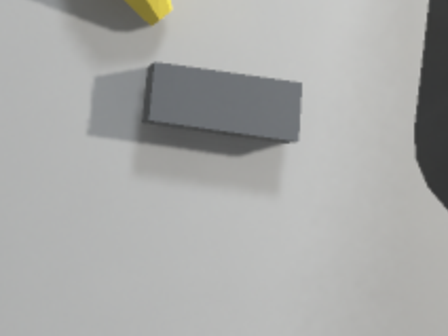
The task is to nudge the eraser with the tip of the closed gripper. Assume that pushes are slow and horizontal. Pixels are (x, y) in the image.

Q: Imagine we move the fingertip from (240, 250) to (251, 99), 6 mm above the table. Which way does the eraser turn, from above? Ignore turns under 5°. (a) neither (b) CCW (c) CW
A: b
